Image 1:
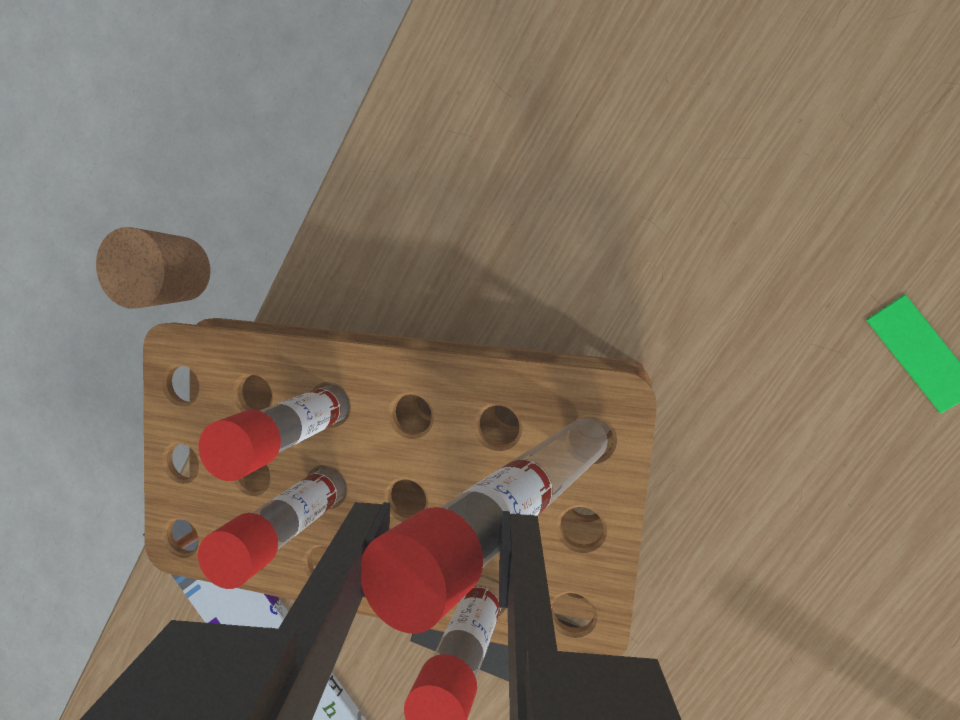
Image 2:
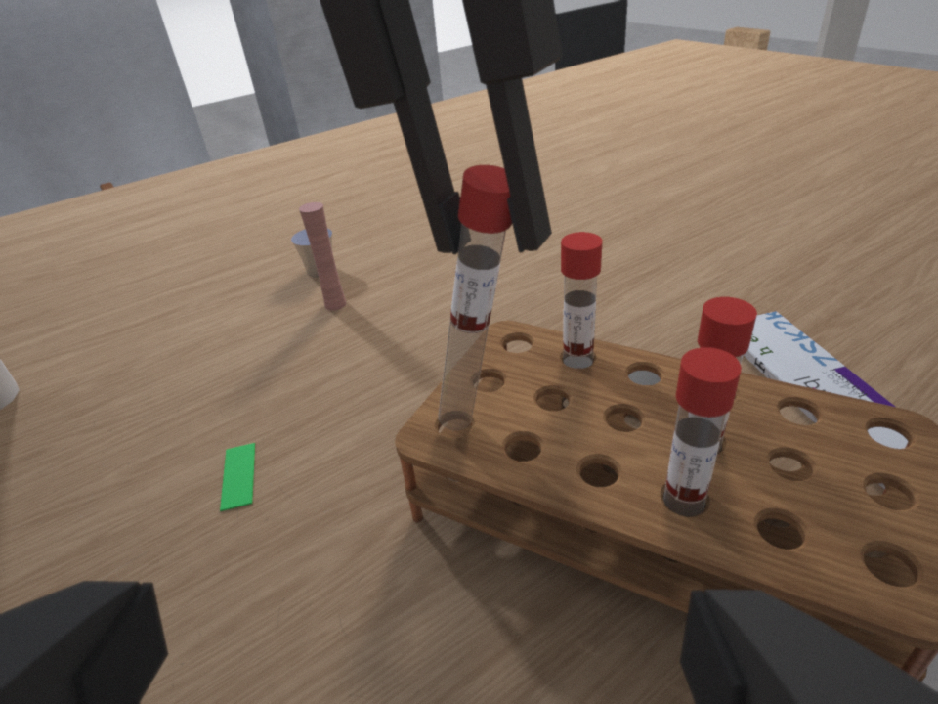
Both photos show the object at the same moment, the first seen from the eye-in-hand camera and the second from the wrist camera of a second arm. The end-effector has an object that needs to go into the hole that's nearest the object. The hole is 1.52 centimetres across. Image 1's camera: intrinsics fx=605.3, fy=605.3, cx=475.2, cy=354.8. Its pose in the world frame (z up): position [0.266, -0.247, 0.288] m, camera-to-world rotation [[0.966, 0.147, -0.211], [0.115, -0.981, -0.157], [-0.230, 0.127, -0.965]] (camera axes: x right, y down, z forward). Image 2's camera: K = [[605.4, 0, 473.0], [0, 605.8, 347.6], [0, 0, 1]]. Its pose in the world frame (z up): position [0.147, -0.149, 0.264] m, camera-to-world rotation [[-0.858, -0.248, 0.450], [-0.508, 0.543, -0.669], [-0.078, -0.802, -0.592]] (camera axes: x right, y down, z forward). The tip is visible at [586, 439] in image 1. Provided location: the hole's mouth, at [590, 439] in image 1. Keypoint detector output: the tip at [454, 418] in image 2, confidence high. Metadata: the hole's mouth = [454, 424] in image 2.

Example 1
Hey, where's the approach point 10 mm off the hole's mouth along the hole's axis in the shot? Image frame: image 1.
[589, 447]

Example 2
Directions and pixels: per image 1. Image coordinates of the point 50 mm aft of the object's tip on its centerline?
[533, 480]

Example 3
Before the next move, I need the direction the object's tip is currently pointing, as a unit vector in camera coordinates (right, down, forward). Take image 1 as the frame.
[0.44, -0.09, 0.89]

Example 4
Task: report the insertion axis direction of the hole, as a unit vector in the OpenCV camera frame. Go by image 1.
[0.23, -0.13, 0.96]

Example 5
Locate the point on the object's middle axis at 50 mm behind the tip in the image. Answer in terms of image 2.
[468, 331]

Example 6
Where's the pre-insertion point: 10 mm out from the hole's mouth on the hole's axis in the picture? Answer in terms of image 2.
[452, 407]

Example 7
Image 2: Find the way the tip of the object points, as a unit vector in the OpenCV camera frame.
[-0.12, 0.73, 0.68]

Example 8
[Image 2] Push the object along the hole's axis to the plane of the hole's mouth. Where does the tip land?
[455, 426]

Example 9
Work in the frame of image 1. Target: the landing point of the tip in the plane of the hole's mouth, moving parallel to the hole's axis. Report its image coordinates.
[587, 435]

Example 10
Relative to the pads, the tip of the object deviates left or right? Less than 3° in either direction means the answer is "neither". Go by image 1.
Right

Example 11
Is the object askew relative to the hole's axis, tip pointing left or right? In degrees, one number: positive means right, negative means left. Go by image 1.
13

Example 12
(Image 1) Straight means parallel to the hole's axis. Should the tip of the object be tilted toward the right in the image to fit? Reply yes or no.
no

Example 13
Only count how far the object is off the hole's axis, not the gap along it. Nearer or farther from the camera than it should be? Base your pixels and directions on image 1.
nearer

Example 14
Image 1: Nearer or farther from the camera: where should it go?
farther

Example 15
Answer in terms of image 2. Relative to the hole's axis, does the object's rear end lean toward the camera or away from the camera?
Toward

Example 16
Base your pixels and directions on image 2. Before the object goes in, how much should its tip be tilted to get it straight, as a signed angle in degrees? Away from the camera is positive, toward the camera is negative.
-8°
